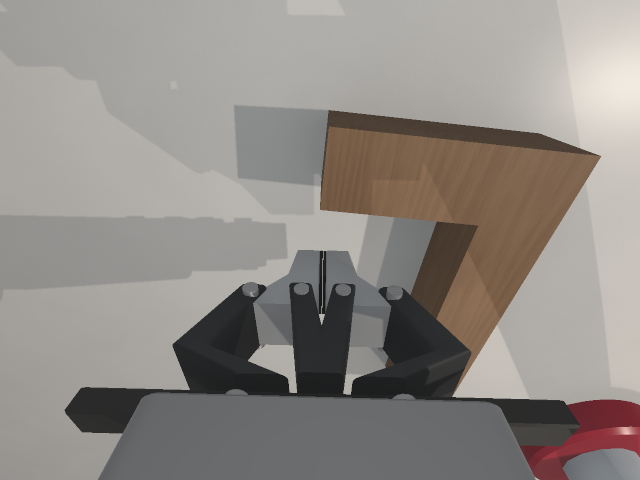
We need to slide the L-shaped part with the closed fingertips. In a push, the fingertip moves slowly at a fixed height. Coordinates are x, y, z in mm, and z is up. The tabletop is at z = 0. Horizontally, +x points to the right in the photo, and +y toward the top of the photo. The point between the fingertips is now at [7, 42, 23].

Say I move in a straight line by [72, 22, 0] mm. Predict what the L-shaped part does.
It slides, and turns clockwise by about 20° (seen from above).

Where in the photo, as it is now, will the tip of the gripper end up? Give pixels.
[535, 222]

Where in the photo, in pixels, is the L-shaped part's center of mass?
[441, 271]
